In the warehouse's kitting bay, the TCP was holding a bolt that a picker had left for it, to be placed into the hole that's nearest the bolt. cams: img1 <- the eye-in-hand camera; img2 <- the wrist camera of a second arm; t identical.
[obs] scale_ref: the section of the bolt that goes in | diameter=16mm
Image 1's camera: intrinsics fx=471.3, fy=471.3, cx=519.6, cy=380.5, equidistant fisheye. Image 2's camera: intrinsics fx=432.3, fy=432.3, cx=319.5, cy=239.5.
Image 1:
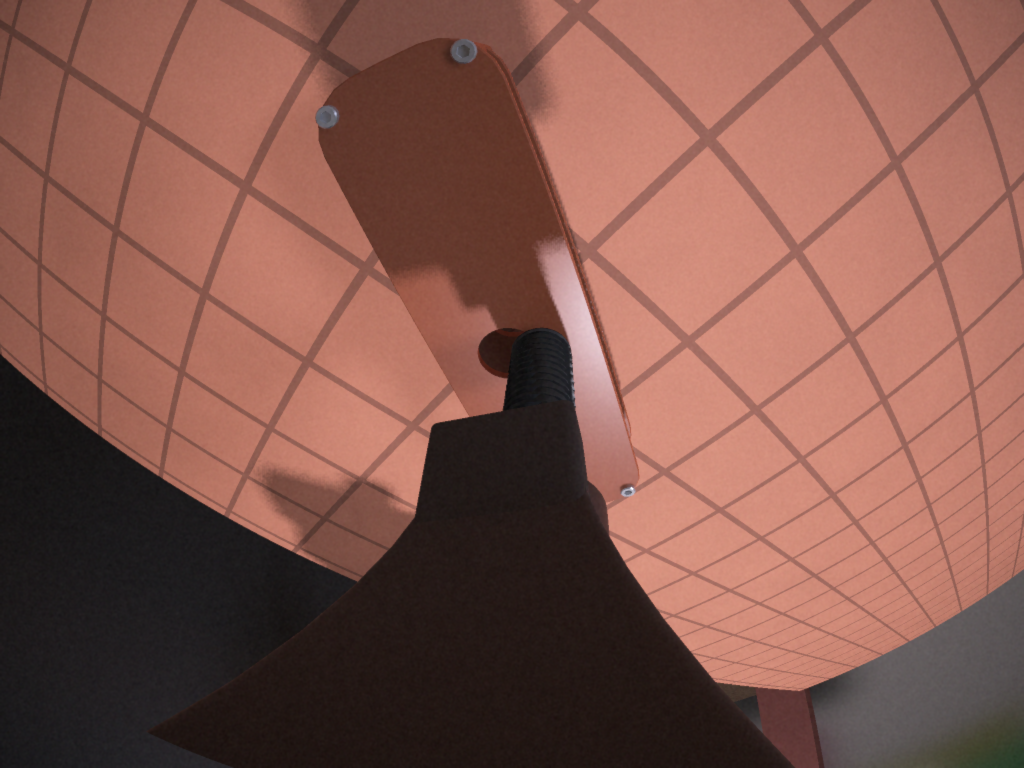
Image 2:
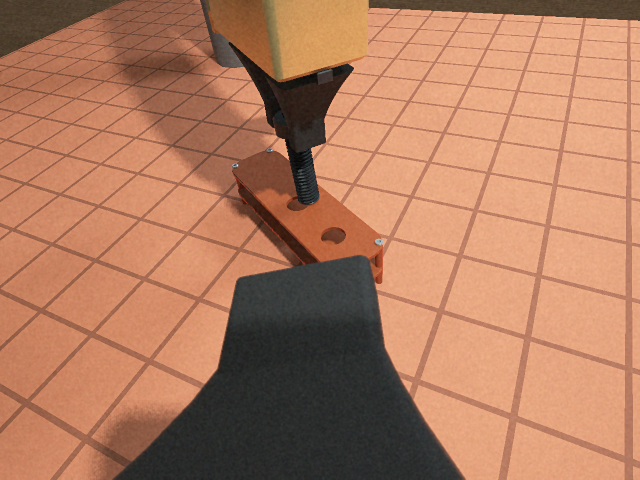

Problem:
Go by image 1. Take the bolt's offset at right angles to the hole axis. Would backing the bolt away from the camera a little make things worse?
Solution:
No
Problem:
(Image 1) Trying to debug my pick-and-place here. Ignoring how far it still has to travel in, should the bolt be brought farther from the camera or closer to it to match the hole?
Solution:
Farther
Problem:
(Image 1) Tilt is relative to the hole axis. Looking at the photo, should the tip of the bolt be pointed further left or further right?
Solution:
It should be pointed further left.
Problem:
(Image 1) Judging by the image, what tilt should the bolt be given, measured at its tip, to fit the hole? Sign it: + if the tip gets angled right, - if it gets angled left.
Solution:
-2°
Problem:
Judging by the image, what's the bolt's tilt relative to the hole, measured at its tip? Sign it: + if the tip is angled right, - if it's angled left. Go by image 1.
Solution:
2°
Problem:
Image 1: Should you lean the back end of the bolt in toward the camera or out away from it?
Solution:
away
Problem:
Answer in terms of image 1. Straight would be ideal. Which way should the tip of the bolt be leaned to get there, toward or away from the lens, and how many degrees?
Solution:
Toward the lens, 5°
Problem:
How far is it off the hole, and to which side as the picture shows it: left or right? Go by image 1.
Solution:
8.5 mm to the right
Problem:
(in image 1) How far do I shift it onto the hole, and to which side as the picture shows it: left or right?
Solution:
8.5 mm to the left
